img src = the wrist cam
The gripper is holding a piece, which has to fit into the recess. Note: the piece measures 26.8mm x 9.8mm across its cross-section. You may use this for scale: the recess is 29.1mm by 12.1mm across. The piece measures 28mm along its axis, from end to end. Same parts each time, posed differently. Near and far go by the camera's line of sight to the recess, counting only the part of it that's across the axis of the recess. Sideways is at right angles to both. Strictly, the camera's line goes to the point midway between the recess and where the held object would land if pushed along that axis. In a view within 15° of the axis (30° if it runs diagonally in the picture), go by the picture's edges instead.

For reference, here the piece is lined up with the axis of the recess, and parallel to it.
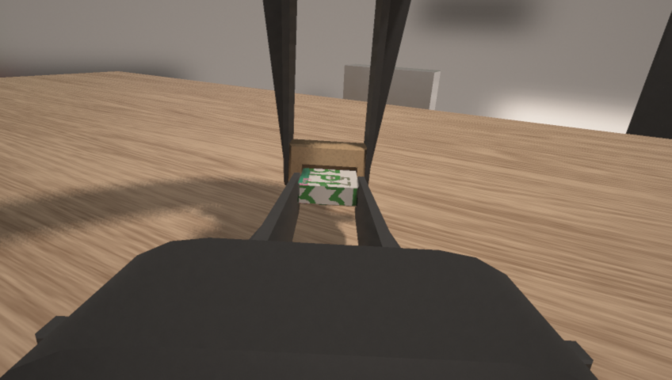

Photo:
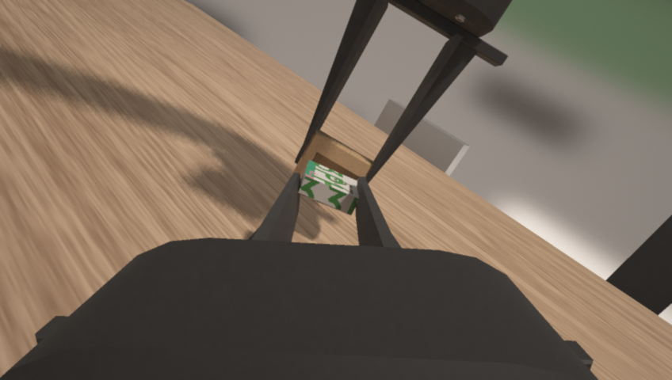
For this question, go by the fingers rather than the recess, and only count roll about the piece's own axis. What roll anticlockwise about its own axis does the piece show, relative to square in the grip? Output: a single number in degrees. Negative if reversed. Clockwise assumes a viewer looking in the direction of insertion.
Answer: -21
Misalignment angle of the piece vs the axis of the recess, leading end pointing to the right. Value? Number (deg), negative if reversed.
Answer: -6
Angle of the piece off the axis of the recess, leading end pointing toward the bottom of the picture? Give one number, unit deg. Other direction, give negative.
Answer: -4

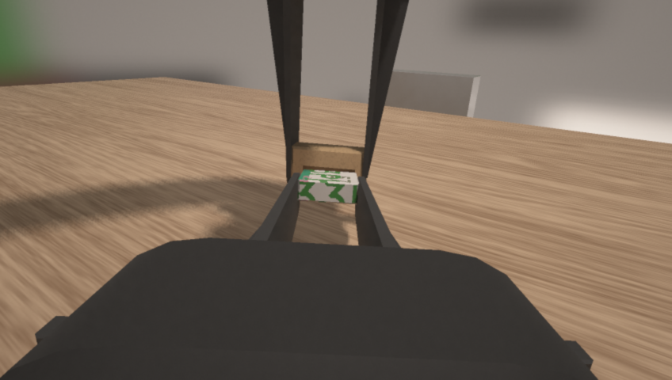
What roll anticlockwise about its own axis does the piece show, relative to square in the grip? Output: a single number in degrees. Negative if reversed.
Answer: 0
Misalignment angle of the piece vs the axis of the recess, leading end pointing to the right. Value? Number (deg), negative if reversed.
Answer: -3
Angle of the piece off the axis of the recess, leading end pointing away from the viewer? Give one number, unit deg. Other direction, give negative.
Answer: 6
